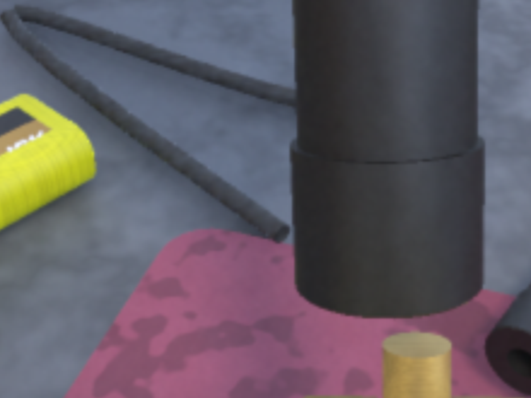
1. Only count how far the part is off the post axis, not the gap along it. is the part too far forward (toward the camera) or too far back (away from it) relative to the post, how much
too far forward, 1.1 mm

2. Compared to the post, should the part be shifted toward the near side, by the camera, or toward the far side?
Toward the far side, 1.1 mm.

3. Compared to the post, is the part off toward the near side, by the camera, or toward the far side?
Toward the near side, 1.1 mm.

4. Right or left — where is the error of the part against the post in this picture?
Left

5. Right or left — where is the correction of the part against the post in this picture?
Right

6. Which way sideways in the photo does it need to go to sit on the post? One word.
right

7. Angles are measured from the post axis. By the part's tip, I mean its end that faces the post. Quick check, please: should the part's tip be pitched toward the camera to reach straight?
Yes
